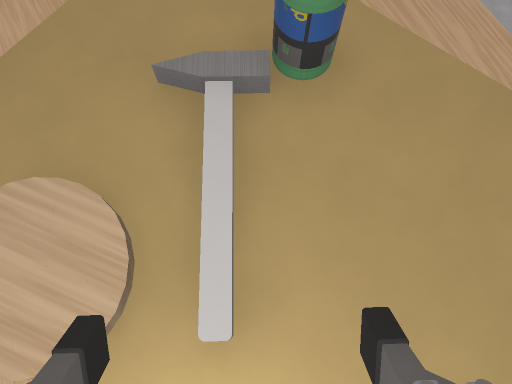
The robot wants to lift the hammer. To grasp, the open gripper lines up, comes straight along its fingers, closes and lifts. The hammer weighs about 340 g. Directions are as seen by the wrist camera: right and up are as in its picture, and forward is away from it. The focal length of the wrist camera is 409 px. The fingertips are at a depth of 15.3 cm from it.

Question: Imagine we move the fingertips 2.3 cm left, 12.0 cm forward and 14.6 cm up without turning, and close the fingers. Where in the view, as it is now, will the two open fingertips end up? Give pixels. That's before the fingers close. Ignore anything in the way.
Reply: (138, 55) and (280, 52)

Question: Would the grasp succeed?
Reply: No
